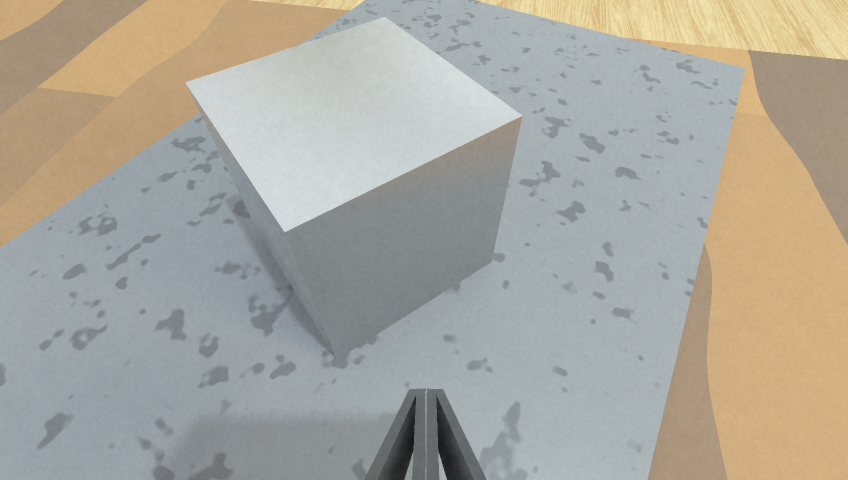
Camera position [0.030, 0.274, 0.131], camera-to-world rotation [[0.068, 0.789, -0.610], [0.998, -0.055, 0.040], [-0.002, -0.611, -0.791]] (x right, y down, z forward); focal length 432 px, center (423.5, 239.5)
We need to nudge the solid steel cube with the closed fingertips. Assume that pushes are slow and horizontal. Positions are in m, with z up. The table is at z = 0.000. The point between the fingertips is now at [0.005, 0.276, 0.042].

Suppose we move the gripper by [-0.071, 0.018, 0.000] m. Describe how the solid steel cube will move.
It slides, and turns counterclockwise by about 20° (seen from above).
